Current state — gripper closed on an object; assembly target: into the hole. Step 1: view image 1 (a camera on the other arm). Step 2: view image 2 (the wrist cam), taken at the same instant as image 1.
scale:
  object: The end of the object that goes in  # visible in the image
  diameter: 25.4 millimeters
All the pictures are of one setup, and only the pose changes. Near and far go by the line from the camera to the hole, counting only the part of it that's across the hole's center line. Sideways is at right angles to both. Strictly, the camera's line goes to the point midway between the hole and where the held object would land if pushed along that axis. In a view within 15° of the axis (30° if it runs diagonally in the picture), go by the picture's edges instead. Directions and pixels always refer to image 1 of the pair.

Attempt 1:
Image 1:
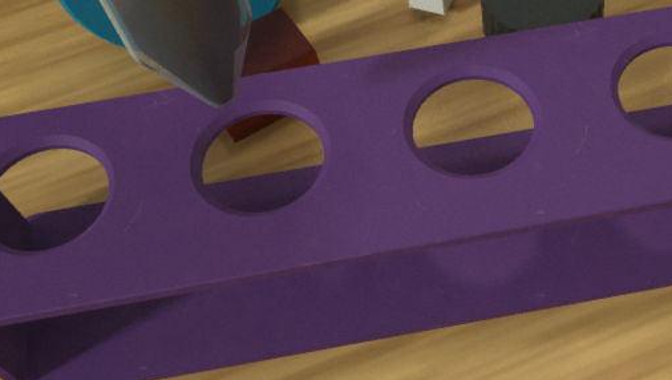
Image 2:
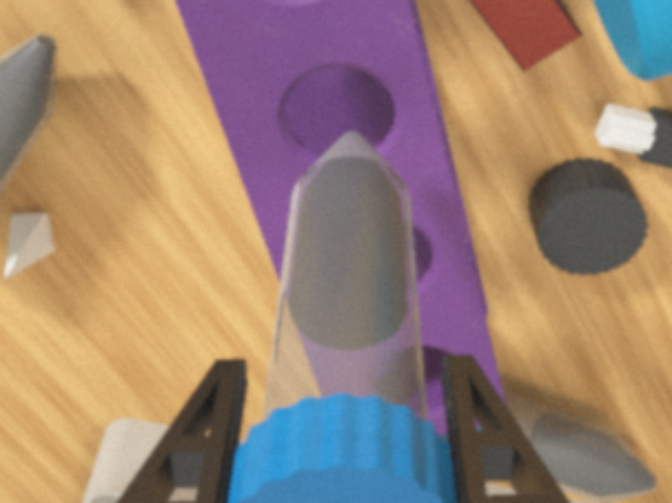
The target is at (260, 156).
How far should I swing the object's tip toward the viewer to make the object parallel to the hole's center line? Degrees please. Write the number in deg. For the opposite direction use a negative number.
0
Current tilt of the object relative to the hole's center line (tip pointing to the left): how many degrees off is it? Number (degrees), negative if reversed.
0
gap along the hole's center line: 18 mm

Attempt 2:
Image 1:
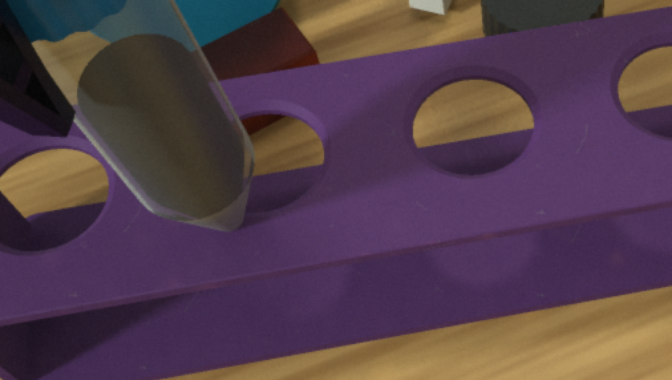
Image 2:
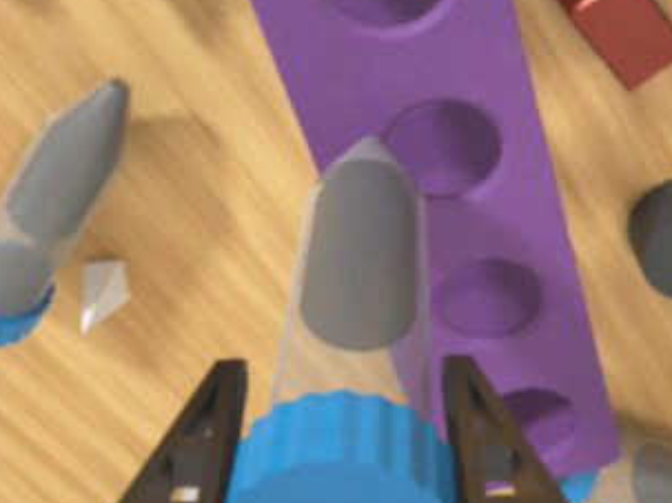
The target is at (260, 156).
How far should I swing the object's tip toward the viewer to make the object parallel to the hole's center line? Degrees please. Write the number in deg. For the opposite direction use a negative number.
2
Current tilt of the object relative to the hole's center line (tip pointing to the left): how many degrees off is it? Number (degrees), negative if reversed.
-3
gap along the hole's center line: 1 mm

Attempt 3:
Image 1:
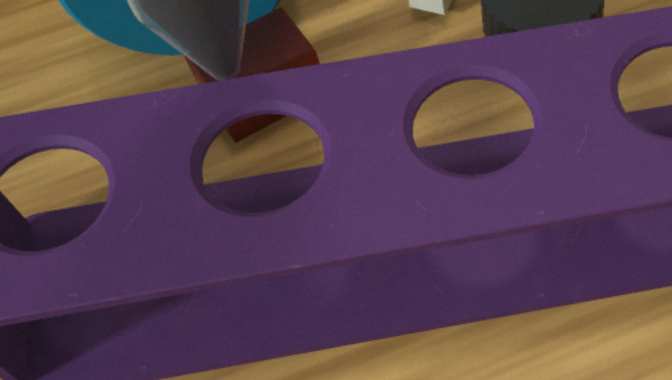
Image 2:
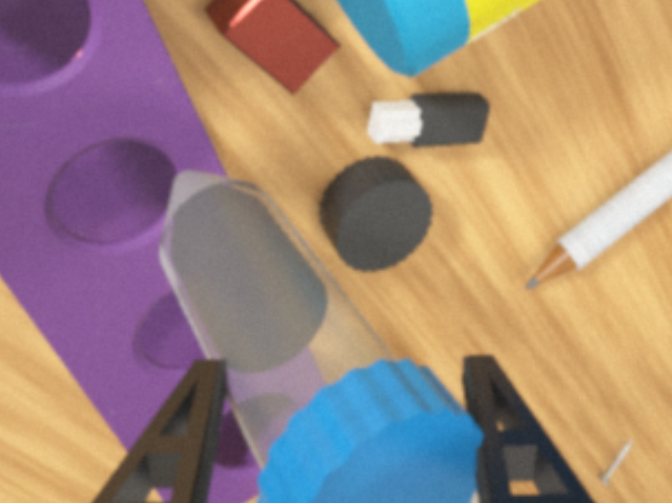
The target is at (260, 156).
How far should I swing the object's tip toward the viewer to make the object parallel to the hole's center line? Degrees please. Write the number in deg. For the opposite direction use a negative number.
-6
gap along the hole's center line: 12 mm

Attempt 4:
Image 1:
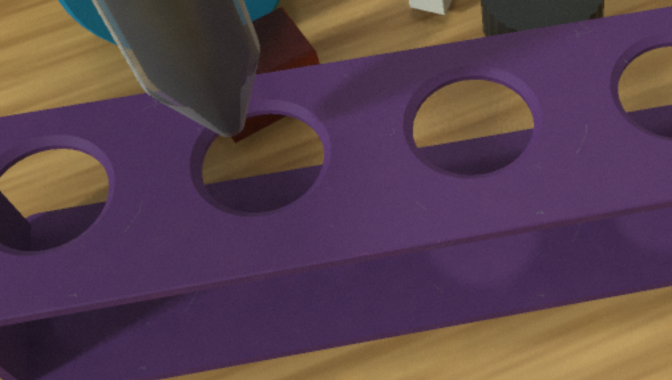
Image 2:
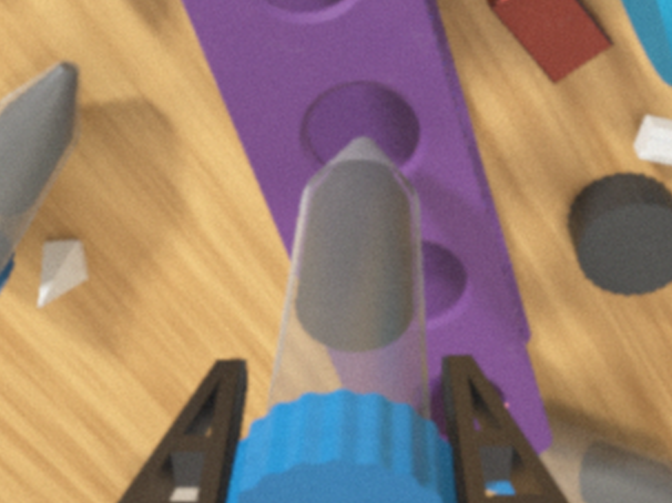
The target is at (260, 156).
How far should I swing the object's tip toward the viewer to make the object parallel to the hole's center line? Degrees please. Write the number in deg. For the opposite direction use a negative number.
0
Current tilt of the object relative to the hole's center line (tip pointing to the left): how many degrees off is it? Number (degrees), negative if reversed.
0
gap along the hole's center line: 11 mm
